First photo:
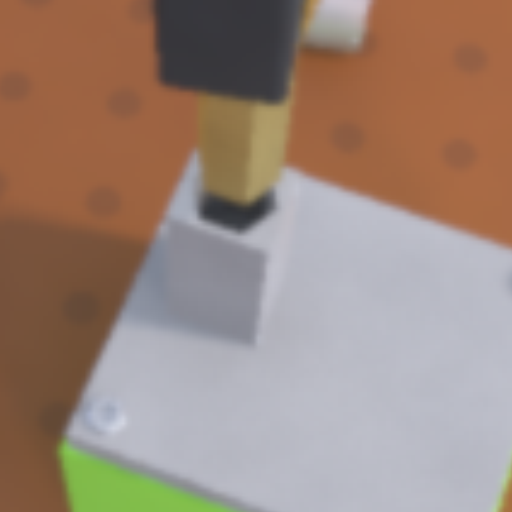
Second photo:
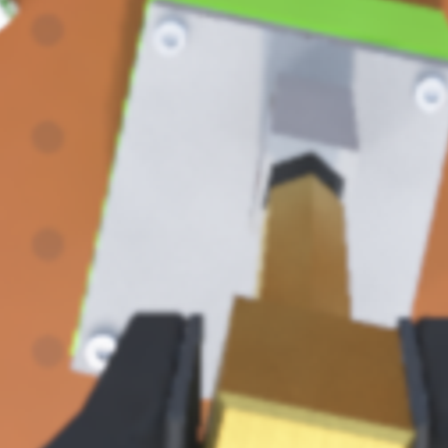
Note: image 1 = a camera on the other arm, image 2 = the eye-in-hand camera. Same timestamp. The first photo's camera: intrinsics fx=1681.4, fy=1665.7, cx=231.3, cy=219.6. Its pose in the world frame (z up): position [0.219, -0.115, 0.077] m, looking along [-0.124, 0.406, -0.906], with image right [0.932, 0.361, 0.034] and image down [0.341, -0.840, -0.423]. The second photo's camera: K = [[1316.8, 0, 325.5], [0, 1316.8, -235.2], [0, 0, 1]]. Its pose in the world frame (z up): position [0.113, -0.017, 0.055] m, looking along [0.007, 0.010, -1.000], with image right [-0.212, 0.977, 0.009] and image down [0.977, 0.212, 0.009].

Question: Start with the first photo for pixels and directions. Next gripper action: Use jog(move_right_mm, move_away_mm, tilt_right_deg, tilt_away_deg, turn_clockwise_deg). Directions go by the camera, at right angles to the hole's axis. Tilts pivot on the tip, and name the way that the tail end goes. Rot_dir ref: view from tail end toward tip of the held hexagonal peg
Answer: jog(-0.3, 0.1, 0, 0, 0)
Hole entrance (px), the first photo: [234, 194]
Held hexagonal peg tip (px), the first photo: [238, 164]
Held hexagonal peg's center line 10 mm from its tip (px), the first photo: [241, 134]
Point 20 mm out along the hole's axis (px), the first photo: [239, 135]
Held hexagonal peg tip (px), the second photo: [302, 217]
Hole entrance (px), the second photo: [303, 193]
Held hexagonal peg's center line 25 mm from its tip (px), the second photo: [301, 280]
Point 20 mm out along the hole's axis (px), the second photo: [302, 237]
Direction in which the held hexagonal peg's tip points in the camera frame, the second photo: [-0.01, -0.01, 1.00]
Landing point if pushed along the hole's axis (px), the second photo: [303, 195]
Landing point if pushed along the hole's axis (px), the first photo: [236, 194]
